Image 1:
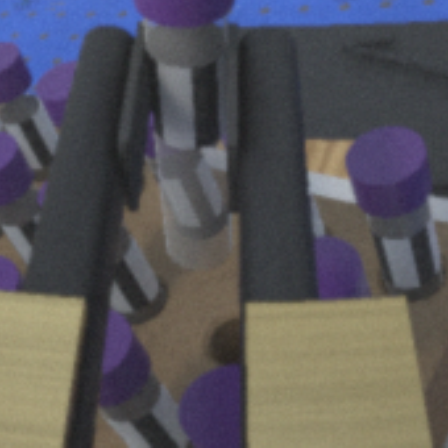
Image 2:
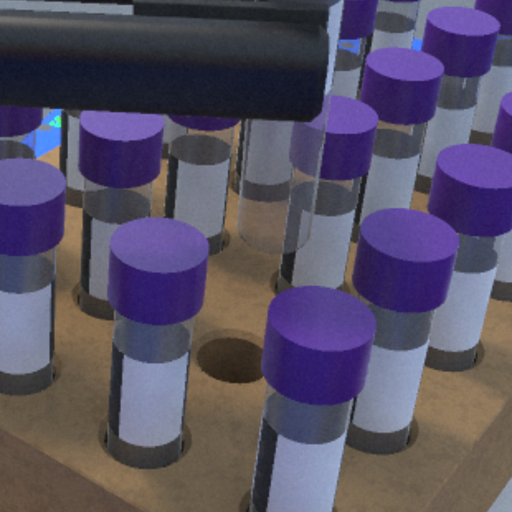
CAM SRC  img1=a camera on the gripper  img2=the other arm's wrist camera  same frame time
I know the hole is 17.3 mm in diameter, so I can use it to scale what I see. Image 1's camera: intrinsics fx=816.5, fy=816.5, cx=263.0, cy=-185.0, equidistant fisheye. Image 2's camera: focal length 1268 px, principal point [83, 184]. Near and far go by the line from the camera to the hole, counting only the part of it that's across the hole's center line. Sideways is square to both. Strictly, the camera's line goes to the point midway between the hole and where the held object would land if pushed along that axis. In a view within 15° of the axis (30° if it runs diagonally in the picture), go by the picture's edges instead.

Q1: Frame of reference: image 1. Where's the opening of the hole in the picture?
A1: [238, 338]

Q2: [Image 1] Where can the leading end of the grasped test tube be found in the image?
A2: [199, 247]

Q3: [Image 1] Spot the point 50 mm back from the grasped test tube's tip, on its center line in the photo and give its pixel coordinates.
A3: [190, 103]

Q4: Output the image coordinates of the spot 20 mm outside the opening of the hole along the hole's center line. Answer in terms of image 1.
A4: [216, 299]

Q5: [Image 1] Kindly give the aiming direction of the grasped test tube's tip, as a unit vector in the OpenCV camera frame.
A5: [-0.01, 0.92, 0.38]

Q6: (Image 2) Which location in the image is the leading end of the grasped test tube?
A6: [273, 229]

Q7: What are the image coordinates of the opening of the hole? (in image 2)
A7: [234, 355]

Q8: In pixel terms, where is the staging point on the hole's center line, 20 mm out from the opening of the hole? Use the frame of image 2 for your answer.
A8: [242, 286]

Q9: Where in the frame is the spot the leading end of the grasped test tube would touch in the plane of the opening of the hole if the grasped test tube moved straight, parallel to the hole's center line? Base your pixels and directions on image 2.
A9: [256, 358]

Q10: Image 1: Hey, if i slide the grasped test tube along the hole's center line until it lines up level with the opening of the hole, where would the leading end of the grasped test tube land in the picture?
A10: [238, 323]

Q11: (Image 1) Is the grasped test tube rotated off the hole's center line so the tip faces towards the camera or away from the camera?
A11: away

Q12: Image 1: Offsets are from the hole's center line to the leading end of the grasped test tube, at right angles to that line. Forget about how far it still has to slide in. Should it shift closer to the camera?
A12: Yes

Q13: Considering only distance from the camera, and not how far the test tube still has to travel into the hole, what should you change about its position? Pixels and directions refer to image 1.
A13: Move it closer to the camera

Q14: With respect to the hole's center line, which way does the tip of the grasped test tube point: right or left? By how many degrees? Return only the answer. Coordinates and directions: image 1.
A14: left, 13°

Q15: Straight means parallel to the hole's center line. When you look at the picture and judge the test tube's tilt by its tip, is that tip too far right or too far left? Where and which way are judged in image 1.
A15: The tip is too far left.
